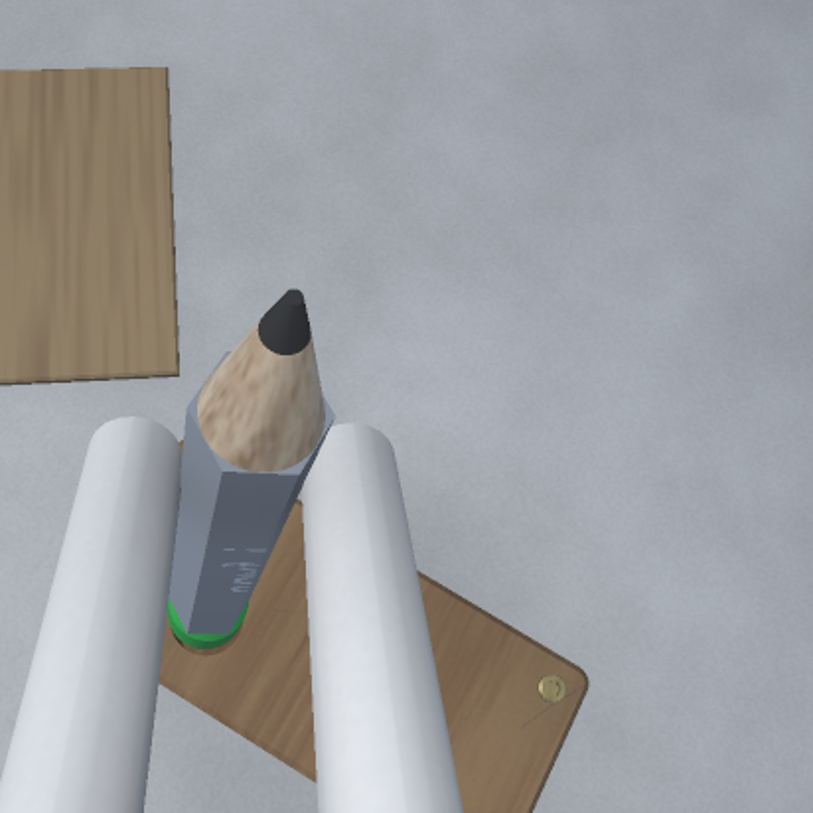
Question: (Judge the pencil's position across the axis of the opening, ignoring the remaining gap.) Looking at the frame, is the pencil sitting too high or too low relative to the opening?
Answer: Too low
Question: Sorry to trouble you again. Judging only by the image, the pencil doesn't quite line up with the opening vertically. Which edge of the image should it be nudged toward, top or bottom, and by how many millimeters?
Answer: Top, 1 mm
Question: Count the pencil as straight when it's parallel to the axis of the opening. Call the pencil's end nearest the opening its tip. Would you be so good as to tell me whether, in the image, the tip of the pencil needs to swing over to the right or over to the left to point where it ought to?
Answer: It needs to swing 5° over to the right.
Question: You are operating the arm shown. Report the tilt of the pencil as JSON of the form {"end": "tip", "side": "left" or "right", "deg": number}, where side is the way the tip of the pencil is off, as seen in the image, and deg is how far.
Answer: {"end": "tip", "side": "left", "deg": 5}
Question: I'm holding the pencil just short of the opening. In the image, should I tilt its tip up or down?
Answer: Up
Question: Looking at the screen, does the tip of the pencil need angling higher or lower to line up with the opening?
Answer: Higher
